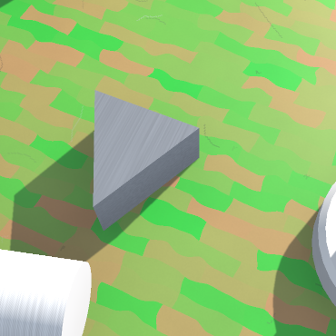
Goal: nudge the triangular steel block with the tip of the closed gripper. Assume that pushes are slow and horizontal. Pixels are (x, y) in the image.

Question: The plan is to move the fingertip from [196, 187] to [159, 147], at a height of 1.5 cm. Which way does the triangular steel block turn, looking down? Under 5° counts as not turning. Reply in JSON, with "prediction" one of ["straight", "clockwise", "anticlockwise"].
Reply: {"prediction": "anticlockwise"}
